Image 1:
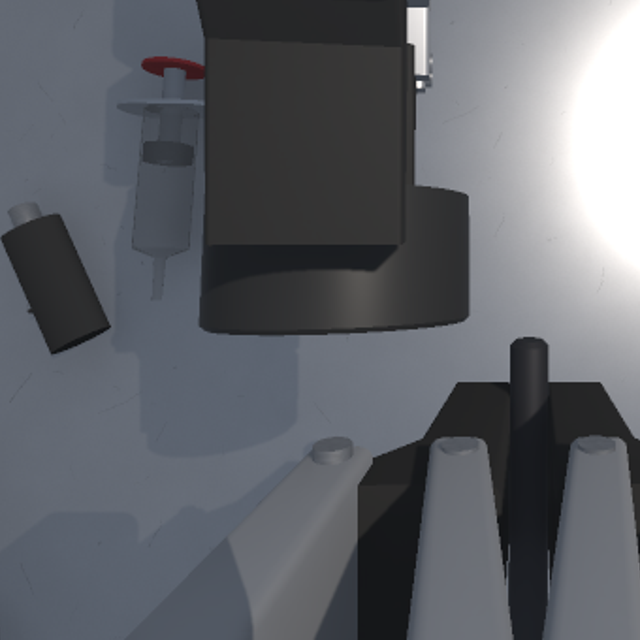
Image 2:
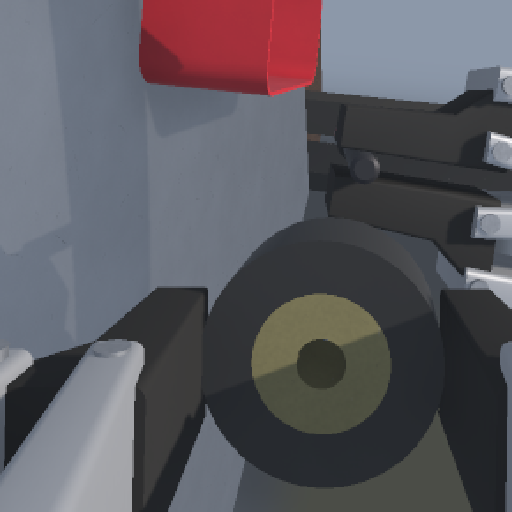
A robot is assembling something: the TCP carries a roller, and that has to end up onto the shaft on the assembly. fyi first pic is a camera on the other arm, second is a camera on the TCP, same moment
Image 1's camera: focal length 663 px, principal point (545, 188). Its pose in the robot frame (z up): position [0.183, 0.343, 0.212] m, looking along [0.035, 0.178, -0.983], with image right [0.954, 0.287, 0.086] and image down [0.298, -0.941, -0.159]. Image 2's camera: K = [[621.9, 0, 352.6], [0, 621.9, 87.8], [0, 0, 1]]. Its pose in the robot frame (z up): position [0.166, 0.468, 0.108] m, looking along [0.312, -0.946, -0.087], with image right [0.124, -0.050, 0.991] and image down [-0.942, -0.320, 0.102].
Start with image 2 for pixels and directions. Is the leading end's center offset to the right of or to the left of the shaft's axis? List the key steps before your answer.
Leading end at (331, 319), shaft at (364, 169)
Gap along the axis ≈ 2.4 mm
Pushed straight on, it lands at (331, 315)
Its miss has a component of 33.7 px to the left
Scale that way ≈ 4.77 px/mm
Offset = 33.7 / 4.77 = 7.1 mm
So: Left
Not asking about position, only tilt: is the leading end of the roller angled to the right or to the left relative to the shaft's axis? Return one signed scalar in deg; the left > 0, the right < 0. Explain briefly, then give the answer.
Leading end at (331, 319)
20 mm back along its center line: (321, 361)
If it were straight, that would be at (331, 361)
The difference has a component of 10.2 px to the left
At about 5.79 px/mm, that's 10.2 / 5.79 = 1.8 mm
Its back end leans asin(1.8 / 20) = 5° that way, so its leading end points to the right
So: -5
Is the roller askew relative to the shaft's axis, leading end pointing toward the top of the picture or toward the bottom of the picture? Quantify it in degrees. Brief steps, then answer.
Leading end at (331, 319)
20 mm back along its center line: (321, 361)
If it were straight, that would be at (331, 361)
The difference has a component of 0.5 px toward the bottom of the picture
At about 5.82 px/mm, that's 0.5 / 5.82 = 0.1 mm
Its back end leans asin(0.1 / 20) = 0° that way
So: 0 degrees
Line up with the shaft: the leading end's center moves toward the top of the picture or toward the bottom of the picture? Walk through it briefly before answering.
Leading end at (331, 319), shaft at (364, 169)
Gap along the axis ≈ 2.4 mm
Pushed straight on, it lands at (331, 315)
Its miss has a component of 145.9 px toward the bottom of the picture
Scale that way ≈ 4.79 px/mm
Offset = 145.9 / 4.79 = 30.5 mm
So: Up
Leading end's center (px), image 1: (341, 323)
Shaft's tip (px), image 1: (529, 339)
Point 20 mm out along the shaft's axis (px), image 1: (530, 217)
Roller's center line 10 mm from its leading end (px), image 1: (342, 262)
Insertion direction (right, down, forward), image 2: [-0.04, 0.02, 1.00]
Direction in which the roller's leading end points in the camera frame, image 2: [0.05, 0.01, 1.00]
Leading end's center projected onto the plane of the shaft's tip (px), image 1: (341, 337)
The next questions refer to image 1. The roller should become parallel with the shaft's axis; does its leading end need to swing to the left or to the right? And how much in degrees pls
0 degrees
